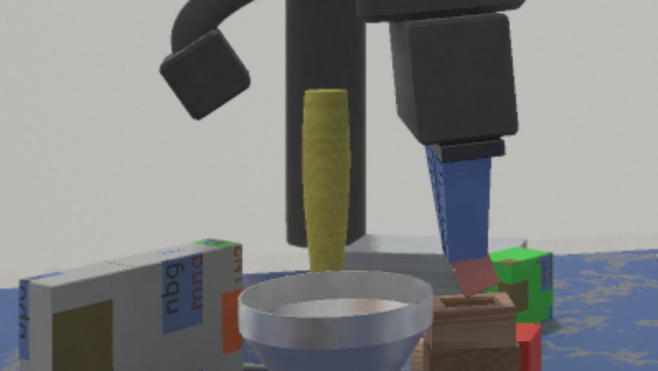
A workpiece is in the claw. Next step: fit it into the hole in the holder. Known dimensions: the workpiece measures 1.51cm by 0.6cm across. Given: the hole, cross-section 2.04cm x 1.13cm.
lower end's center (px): x=481, y=289
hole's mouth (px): x=470, y=301
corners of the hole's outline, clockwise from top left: x=443, y=299, x=493, y=296, x=497, y=303, x=446, y=306
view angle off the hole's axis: 76°
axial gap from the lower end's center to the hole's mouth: 4.3 mm
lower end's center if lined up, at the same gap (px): x=470, y=290
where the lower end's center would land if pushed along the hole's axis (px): x=481, y=300

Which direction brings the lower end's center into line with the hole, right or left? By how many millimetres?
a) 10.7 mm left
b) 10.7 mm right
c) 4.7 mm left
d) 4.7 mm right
c

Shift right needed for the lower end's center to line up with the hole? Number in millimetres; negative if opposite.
-4.7

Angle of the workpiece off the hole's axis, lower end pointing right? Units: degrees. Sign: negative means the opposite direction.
+20

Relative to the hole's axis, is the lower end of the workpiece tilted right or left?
right

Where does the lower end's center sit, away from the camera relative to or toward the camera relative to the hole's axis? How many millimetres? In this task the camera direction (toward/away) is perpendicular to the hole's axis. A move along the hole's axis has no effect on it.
Can't tell exactly from this view: probably between 1.0 mm toward and 10.0 mm away. A closer look or another angle would help.
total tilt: 21°
